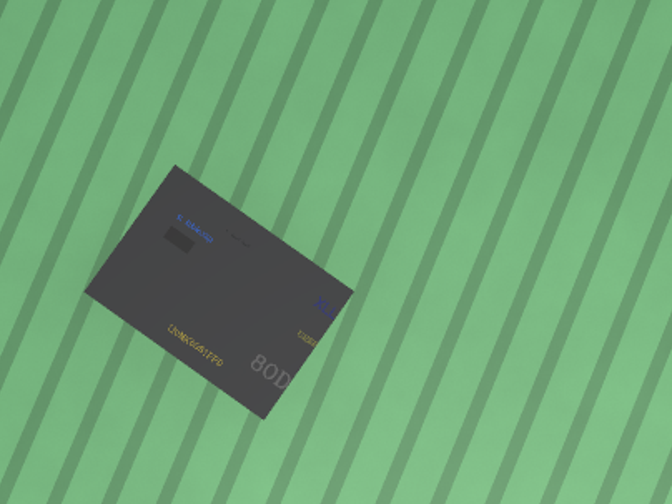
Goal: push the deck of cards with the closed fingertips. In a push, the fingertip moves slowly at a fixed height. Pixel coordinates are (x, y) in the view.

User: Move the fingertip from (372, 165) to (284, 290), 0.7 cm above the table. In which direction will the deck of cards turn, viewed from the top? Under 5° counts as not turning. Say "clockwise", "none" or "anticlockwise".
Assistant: clockwise

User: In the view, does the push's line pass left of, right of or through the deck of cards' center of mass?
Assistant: Right of it
